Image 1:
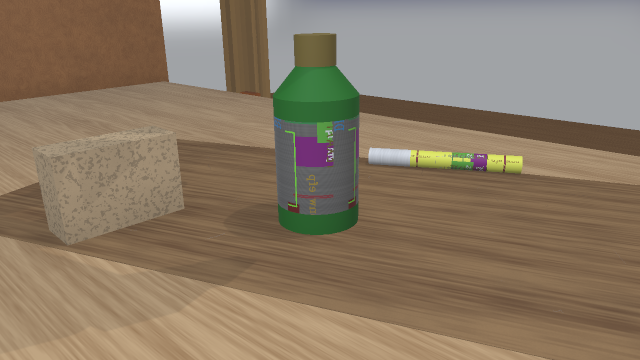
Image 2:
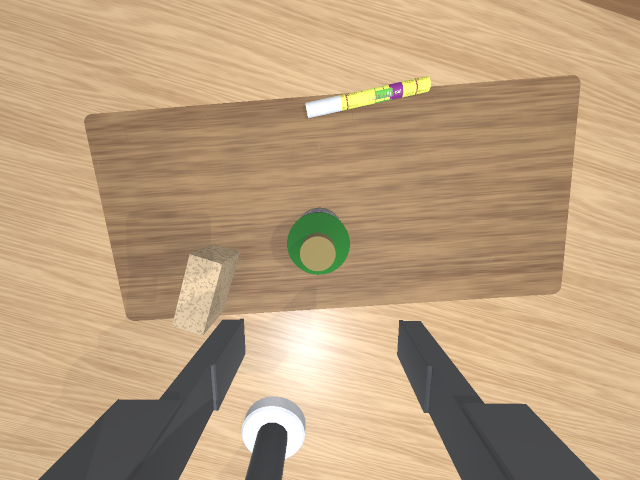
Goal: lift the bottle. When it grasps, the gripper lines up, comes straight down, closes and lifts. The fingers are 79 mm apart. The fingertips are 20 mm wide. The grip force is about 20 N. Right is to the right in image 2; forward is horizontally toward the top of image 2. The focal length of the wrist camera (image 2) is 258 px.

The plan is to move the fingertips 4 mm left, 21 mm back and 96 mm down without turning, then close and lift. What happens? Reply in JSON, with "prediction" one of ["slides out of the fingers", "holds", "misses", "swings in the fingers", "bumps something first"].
{"prediction": "misses"}

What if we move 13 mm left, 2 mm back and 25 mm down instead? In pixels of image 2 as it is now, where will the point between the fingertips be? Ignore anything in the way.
(299, 317)

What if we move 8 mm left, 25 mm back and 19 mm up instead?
(303, 408)
